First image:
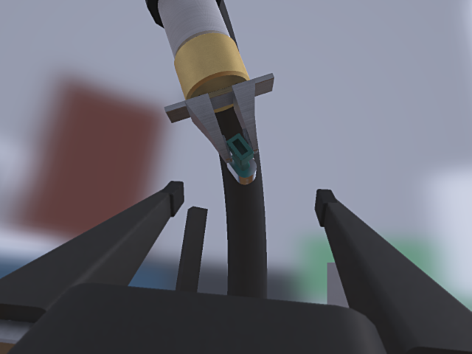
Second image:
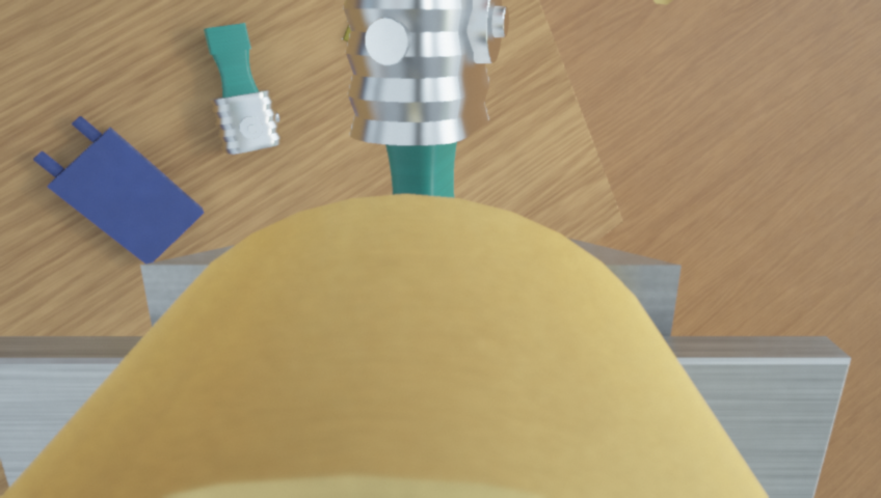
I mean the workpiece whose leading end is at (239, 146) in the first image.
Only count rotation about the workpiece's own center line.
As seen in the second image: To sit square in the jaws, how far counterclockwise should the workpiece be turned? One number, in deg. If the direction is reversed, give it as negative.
16.8

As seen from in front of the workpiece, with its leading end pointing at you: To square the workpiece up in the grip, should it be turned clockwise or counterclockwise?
clockwise
